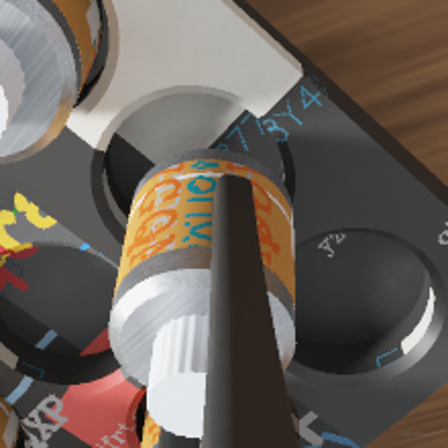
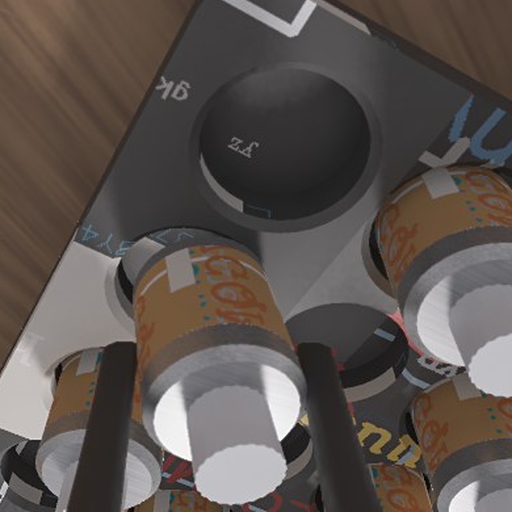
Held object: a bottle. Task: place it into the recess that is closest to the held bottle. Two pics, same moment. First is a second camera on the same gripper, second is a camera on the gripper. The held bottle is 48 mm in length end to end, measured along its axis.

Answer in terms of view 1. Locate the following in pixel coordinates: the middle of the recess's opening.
(192, 184)
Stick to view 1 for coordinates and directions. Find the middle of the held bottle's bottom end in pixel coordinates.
(212, 210)
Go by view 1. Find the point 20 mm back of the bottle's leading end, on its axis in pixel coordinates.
(207, 280)
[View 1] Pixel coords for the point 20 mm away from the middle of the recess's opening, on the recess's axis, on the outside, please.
(188, 234)
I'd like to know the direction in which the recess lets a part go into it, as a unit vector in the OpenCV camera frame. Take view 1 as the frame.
[0.01, -0.51, 0.86]
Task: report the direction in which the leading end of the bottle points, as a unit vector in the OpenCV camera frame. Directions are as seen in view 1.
[0.04, -0.66, 0.75]
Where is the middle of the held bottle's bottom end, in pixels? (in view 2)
(199, 286)
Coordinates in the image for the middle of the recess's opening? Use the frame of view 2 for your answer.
(186, 294)
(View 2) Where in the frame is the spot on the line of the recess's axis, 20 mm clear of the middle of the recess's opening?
(180, 357)
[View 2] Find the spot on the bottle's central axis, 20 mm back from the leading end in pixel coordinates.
(213, 349)
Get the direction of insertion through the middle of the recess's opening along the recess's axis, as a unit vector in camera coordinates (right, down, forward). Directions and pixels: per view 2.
[0.07, -0.53, 0.85]
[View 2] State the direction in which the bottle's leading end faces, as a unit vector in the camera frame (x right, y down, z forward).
[-0.12, -0.51, 0.85]
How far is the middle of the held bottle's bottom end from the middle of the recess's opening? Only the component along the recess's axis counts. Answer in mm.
2.6 mm
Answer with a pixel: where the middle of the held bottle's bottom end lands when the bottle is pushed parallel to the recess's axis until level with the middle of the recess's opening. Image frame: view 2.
(199, 278)
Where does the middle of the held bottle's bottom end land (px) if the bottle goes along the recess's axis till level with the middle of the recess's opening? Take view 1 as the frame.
(213, 203)
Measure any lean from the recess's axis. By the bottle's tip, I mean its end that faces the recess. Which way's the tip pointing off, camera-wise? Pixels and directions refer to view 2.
Away from the camera.
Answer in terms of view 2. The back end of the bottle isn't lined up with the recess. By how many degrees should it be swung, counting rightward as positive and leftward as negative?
-11°
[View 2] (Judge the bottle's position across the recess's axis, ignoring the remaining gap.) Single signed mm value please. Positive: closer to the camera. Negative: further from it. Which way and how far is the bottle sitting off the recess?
4.9
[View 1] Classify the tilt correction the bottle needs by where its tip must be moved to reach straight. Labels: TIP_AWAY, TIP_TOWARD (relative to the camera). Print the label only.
TIP_AWAY
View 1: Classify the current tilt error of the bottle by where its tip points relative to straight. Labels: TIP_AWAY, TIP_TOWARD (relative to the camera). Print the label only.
TIP_TOWARD
